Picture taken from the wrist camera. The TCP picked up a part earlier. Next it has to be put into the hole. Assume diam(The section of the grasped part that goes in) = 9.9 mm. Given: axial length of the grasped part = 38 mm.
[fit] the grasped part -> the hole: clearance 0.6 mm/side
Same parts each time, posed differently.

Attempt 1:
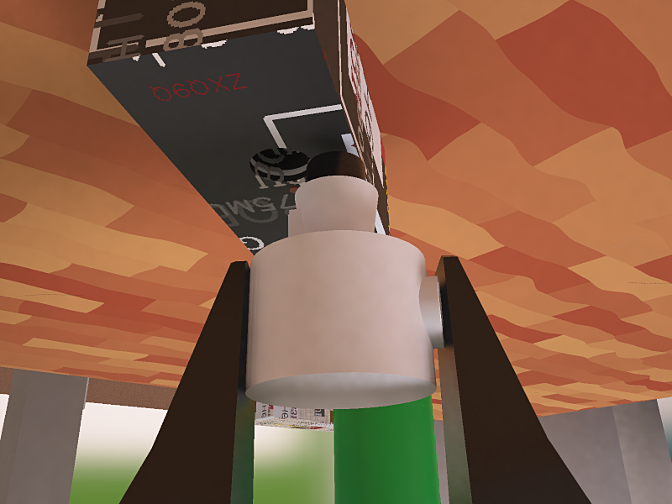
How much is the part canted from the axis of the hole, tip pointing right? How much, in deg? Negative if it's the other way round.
0
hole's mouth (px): x=281, y=165
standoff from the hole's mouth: 3 mm

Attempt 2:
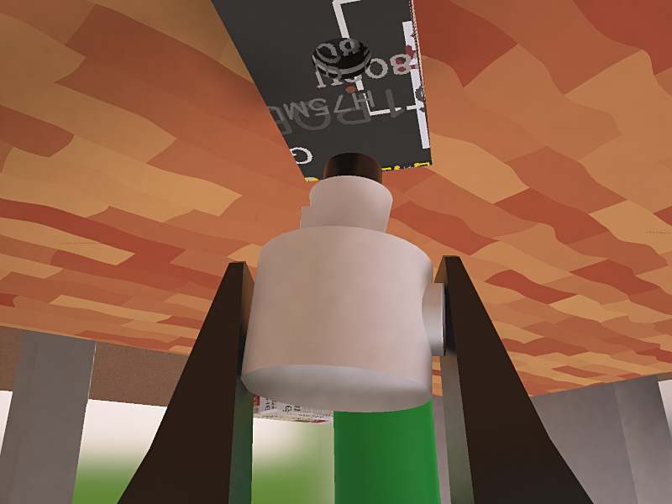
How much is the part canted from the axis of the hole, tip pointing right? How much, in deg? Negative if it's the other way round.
6
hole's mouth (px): x=341, y=59
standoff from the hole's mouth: 25 mm

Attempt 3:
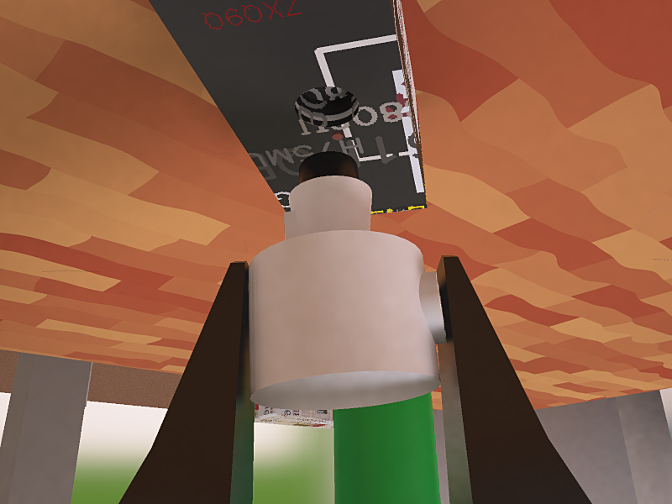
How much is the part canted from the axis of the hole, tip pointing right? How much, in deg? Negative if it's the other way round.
-3
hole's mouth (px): x=327, y=107
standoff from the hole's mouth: 11 mm

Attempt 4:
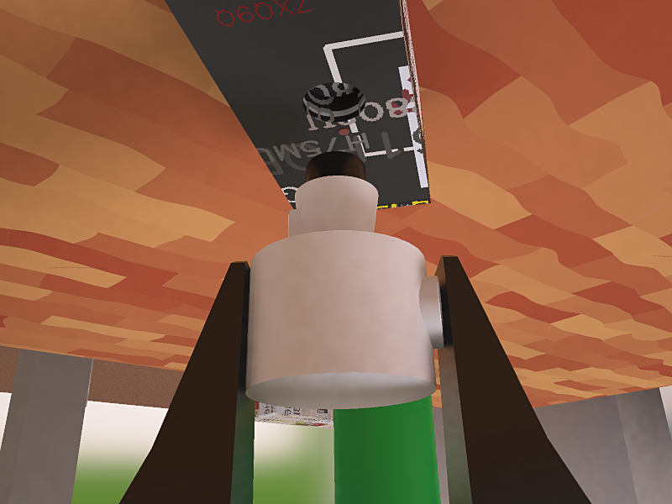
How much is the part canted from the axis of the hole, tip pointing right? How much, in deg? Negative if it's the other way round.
0
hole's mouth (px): x=334, y=103
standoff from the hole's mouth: 13 mm

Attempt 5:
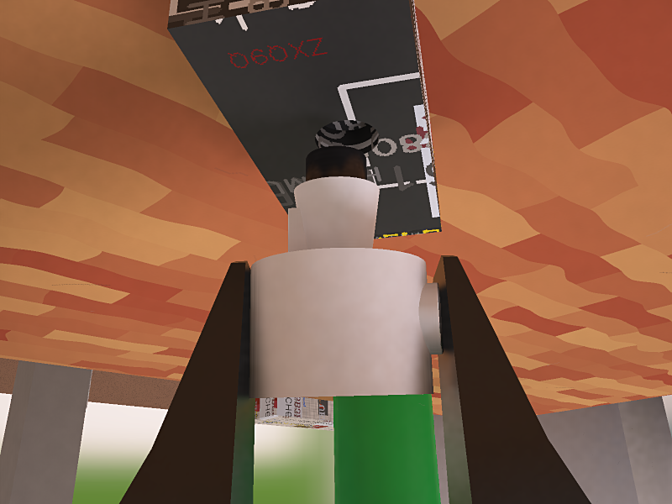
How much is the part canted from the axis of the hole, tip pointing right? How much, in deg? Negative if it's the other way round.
0
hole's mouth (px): x=347, y=139
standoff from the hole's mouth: 7 mm

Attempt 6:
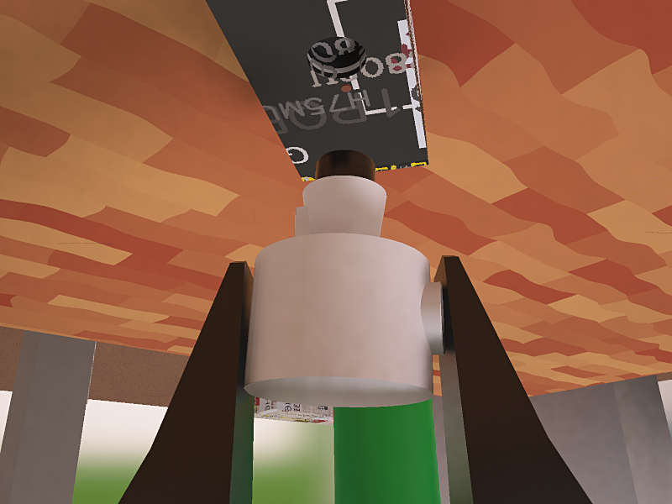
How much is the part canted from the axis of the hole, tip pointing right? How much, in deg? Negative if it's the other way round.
3
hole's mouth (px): x=336, y=58
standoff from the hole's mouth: 25 mm

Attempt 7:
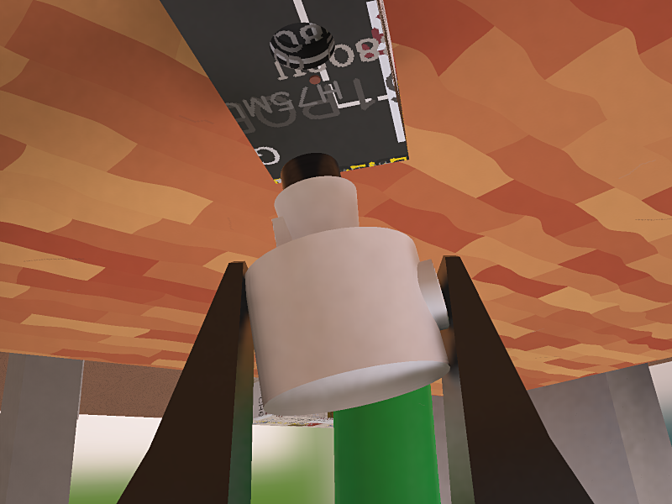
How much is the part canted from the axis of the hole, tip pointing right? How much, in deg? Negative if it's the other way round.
-7
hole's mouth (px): x=302, y=47
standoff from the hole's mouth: 20 mm

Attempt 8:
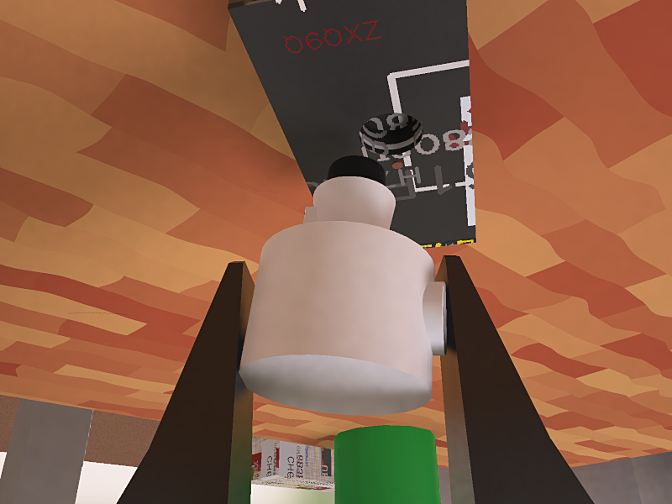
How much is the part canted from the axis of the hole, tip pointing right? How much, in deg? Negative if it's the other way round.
6
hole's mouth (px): x=391, y=135
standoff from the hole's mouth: 7 mm
